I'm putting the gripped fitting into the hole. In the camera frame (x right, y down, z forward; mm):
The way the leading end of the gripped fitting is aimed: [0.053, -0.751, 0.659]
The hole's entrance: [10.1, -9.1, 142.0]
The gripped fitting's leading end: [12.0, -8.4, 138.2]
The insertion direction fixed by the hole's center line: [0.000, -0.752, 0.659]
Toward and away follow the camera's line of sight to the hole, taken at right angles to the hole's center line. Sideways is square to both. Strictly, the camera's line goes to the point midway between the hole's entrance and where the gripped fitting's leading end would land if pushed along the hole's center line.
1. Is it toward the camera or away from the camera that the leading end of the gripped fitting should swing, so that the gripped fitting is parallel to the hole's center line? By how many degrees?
0 degrees

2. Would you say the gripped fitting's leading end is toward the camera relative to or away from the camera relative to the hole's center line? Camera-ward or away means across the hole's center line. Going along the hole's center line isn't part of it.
Toward

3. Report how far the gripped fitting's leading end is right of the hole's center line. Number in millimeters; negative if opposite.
2.1

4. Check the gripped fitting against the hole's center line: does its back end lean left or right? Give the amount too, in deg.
Left, 3 degrees
